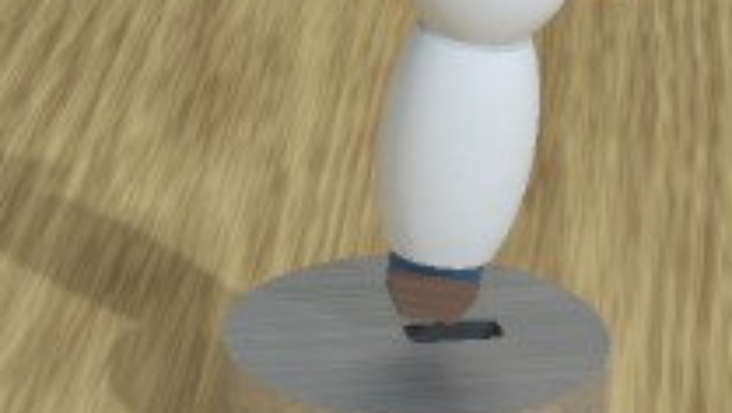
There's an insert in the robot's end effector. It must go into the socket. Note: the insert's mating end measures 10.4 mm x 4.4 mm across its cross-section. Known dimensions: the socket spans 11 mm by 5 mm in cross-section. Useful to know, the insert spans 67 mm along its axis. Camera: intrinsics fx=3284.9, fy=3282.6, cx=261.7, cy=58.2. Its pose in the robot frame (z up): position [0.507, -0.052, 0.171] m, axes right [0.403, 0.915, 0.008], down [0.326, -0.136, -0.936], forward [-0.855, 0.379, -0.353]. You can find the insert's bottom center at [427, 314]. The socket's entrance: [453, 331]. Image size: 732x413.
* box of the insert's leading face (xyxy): [397, 303, 457, 324]
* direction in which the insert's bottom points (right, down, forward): [-0.12, 0.90, 0.42]
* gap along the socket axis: 2.9 mm
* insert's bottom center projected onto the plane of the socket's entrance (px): [426, 337]
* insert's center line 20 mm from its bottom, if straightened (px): [432, 148]
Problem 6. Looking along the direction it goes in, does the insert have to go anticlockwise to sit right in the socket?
Yes
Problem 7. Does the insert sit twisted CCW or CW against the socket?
It sits twisted 15° CW.
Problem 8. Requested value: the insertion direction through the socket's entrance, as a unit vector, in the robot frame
[0.00, 0.00, -1.00]
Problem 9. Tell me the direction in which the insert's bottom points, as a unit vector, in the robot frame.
[-0.12, -0.07, -0.99]
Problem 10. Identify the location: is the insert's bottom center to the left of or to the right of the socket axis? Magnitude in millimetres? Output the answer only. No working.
left, 2.9 mm
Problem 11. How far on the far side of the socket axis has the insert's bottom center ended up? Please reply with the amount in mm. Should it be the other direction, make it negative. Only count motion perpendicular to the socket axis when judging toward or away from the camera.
-1.9
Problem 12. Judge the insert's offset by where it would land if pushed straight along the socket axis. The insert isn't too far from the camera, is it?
No, it isn't.
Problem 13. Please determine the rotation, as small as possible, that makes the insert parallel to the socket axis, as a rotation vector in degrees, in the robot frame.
[4, -7, 0]
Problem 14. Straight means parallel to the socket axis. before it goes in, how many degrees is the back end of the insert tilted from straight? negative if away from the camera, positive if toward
+4°
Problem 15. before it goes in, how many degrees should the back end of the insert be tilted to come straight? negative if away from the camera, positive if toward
-4°
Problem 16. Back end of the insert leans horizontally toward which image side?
Right
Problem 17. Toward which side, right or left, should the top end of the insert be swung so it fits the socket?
left
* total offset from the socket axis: 3.5 mm
